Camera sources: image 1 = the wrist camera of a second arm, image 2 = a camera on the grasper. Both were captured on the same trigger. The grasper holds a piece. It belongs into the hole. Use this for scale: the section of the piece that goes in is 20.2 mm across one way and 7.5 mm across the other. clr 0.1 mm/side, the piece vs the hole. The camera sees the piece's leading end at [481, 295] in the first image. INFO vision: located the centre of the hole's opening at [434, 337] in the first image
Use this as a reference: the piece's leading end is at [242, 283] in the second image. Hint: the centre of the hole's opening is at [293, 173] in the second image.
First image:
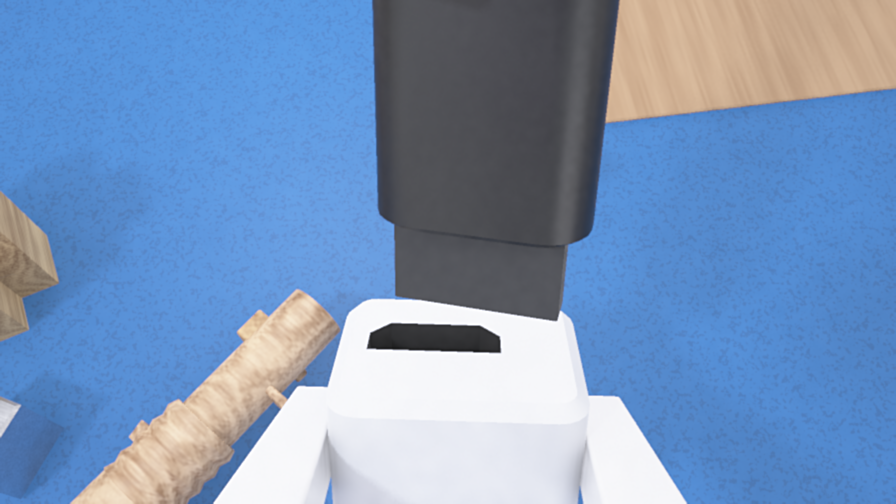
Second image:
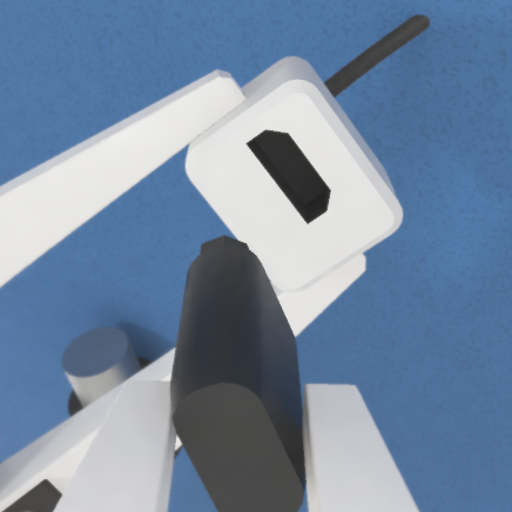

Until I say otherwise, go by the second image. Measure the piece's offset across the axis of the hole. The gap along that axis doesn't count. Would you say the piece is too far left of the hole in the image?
Yes

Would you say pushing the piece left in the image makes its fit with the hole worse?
Yes

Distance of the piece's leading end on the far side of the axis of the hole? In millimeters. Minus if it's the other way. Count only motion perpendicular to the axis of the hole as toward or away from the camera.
14.4

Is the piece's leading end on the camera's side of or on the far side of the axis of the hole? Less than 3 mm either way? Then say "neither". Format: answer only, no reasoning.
Far side

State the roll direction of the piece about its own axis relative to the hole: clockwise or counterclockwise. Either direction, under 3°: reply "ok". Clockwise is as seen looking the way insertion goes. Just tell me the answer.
Clockwise

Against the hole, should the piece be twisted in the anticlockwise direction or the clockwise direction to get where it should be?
anticlockwise

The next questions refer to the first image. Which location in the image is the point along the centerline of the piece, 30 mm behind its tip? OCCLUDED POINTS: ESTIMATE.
[491, 54]

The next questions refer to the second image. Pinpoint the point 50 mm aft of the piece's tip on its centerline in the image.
[239, 453]

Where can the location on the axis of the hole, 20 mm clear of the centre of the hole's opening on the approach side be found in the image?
[298, 211]

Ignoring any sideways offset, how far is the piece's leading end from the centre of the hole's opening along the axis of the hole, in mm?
17.6 mm

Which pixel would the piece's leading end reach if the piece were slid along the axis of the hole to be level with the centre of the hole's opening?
[243, 244]

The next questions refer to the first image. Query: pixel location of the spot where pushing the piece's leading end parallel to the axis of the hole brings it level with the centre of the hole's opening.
[476, 406]
